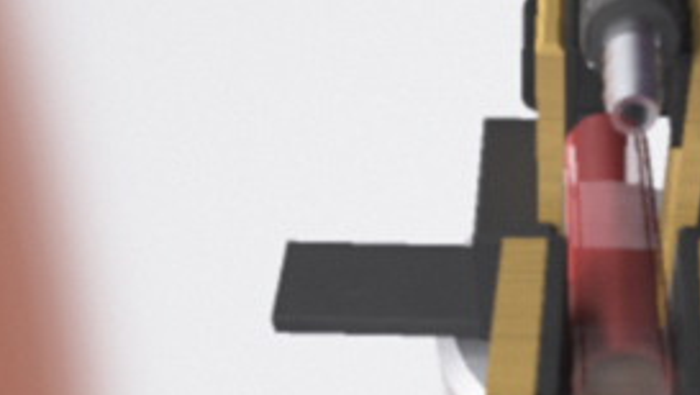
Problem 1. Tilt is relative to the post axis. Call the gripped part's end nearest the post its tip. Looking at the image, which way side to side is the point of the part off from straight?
Left
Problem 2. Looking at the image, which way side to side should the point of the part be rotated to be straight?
Right
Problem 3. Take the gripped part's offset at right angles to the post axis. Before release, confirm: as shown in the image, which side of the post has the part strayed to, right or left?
Left
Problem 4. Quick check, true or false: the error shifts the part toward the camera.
False
